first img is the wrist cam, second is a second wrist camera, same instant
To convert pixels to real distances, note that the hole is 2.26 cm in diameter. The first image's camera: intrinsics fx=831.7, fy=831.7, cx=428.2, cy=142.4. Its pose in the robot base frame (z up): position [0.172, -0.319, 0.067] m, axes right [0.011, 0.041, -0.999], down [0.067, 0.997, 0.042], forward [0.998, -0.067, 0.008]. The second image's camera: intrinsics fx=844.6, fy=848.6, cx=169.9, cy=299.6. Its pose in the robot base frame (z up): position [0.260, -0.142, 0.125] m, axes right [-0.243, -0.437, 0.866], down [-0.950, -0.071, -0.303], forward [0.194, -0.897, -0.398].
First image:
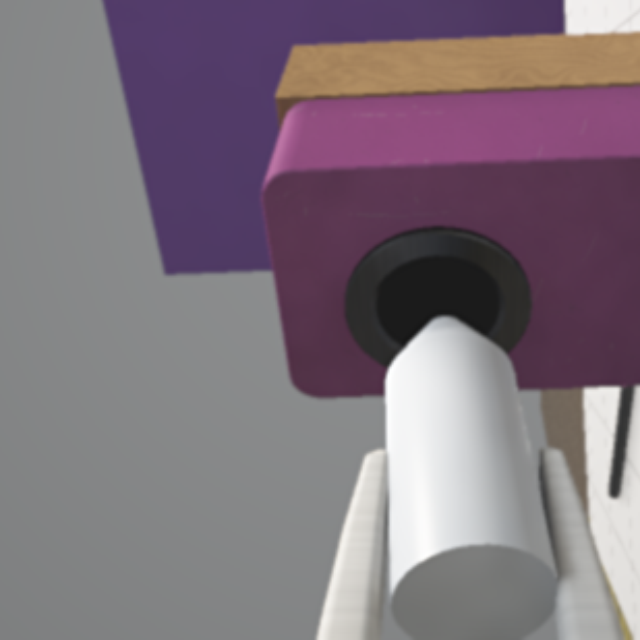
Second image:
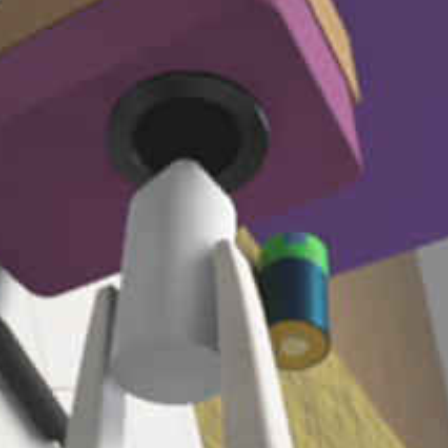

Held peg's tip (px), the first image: (444, 331)
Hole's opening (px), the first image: (438, 310)
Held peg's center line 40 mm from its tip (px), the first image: (468, 535)
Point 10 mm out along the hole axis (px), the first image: (439, 348)
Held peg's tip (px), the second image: (184, 171)
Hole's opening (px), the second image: (187, 144)
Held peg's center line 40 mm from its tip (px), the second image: (173, 331)
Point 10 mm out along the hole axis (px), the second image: (186, 177)
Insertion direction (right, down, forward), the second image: [0.02, -0.77, 0.64]
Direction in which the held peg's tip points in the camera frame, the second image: [0.06, -0.79, 0.62]
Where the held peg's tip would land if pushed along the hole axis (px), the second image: (185, 149)
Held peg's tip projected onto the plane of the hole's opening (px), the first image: (443, 306)
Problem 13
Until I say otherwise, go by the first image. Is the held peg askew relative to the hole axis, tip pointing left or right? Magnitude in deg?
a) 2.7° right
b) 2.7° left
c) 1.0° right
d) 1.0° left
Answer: b
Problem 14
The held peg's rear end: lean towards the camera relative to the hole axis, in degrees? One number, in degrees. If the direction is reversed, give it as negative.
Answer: 0.1
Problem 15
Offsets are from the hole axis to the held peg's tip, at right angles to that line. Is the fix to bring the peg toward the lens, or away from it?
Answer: Away from the lens, 0.9 mm.
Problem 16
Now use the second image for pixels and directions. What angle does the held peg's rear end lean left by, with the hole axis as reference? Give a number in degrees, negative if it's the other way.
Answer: 2.3
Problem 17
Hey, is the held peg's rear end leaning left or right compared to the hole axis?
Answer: Left
